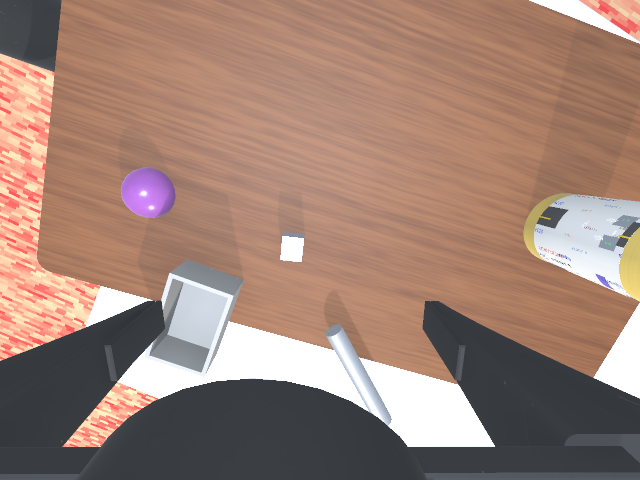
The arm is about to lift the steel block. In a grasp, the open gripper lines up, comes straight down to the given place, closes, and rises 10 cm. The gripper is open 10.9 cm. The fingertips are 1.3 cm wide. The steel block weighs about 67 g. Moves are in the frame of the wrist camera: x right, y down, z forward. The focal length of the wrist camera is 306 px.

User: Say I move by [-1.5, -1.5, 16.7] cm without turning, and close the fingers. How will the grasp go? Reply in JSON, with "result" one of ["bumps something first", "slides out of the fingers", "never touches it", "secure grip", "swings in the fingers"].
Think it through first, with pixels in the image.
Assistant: Open fingertips: [237, 257] and [350, 257]
Their height above the table: 1.2 cm
Way in: clear.
The fingers overlap it by 0.6 cm from their tips.
Width at the pads: 2.0 cm
Once gripped, the pads press on it head-on.
Weight: about 67 g
Center of mass: [292, 246], 0.9 cm horizontally from the middle of where it's gripped
The pads can hold that.
Answer: {"result": "secure grip"}

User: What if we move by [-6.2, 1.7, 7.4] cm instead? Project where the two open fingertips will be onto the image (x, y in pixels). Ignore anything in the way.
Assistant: [127, 312] and [292, 312]

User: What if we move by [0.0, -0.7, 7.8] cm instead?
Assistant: [222, 276] and [384, 276]

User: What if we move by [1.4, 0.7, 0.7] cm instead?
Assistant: [203, 326] and [449, 326]

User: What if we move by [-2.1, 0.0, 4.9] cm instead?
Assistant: [171, 293] and [358, 294]

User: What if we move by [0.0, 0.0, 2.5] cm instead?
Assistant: [189, 302] and [406, 302]

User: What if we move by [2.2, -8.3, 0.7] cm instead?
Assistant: [221, 122] and [468, 123]

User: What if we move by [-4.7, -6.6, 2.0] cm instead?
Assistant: [88, 167] and [313, 168]

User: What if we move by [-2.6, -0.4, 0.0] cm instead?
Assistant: [101, 305] and [360, 305]
